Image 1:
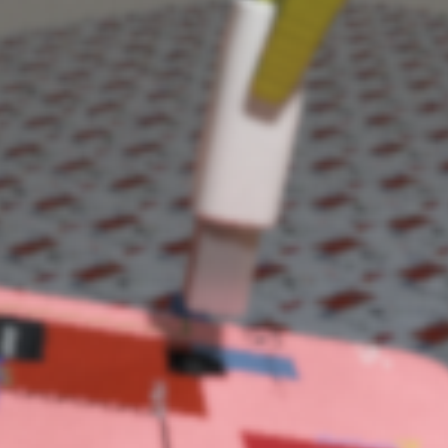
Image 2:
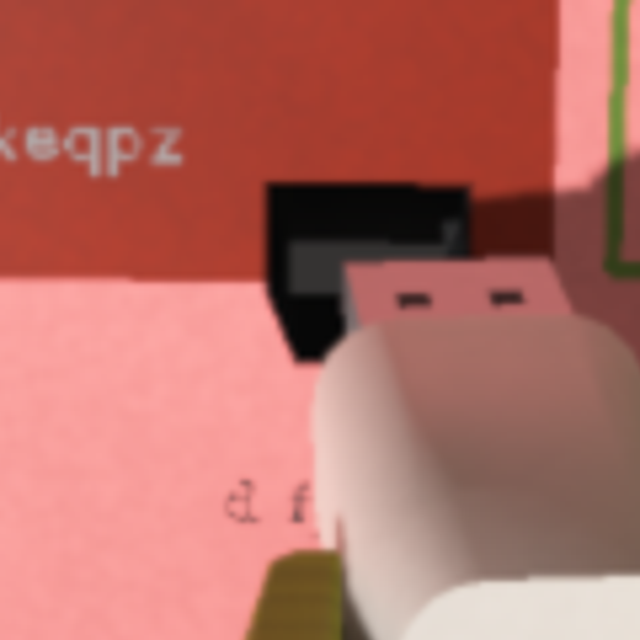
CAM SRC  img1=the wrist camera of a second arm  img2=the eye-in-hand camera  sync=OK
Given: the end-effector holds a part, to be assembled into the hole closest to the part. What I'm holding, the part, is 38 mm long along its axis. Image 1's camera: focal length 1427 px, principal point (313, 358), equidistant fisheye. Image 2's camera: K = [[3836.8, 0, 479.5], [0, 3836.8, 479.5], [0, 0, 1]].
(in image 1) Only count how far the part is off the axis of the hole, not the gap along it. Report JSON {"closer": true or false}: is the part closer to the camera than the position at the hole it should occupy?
{"closer": false}
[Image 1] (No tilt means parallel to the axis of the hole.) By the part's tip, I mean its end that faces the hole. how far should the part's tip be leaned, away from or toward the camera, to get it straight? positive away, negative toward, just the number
+4°
